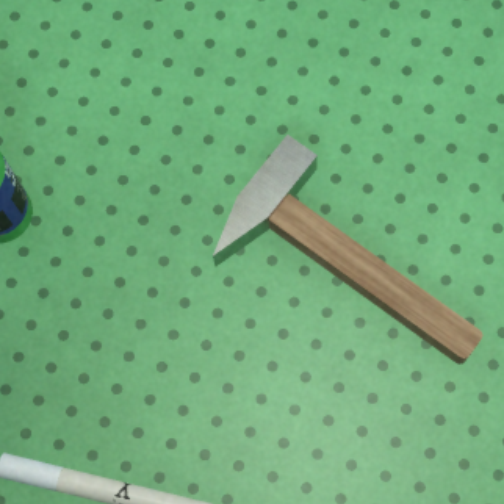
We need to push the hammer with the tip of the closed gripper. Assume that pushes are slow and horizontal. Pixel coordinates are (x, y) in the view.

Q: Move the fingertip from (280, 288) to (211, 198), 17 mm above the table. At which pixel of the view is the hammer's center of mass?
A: (277, 203)

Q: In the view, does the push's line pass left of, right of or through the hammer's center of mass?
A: Left of it

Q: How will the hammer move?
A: It slides, and turns clockwise by about 35° (seen from above).
